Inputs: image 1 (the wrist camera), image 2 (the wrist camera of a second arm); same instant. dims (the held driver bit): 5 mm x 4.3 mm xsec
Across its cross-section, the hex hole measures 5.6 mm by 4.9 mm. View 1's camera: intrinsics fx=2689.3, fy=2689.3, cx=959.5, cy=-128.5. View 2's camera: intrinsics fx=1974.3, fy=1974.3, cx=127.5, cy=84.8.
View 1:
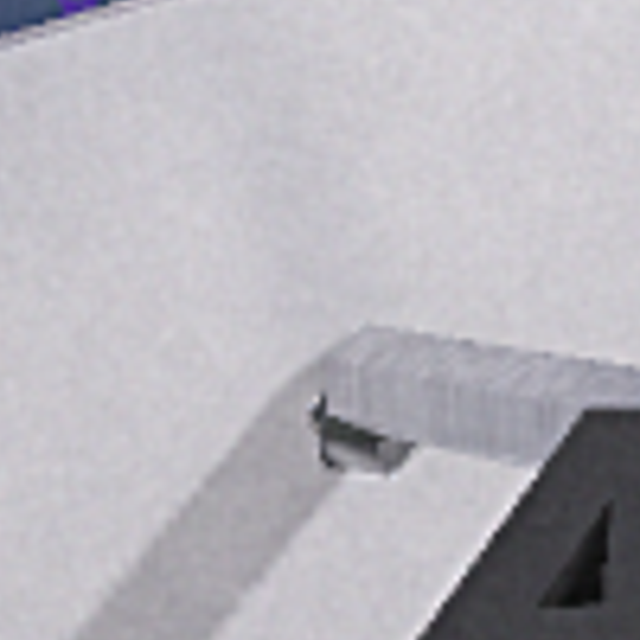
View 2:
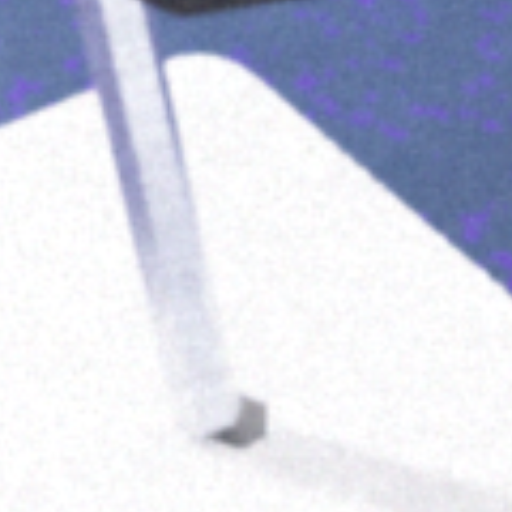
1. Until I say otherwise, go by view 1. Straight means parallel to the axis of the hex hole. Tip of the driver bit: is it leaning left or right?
Left.

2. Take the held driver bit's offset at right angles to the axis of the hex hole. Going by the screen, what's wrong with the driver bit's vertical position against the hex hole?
It's high

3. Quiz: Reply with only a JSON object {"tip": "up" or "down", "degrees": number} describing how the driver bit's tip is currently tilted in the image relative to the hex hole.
{"tip": "down", "degrees": 6}

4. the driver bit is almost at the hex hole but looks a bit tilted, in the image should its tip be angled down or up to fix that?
its tip should be angled up.

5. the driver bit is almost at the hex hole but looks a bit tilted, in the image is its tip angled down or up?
its tip is angled down.

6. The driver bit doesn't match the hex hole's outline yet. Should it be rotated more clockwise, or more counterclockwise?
It should be rotated more counterclockwise.

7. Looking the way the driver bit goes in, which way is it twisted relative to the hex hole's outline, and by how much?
Clockwise, 14°
